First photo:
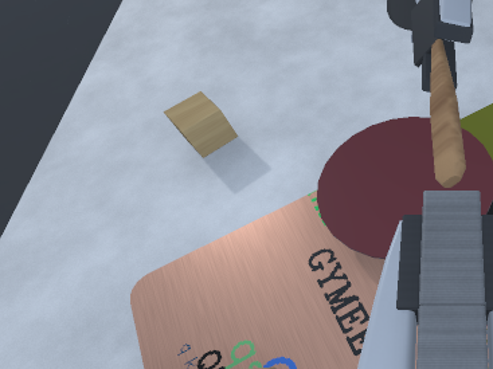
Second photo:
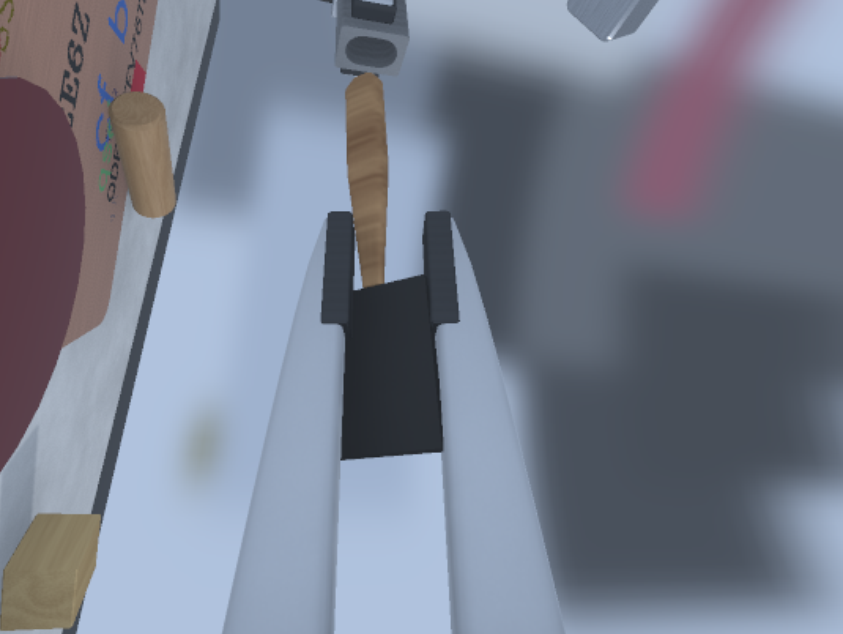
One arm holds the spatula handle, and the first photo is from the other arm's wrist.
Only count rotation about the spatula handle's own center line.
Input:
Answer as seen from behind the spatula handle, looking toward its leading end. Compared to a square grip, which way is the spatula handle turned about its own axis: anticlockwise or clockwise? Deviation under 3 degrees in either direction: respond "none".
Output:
Anticlockwise
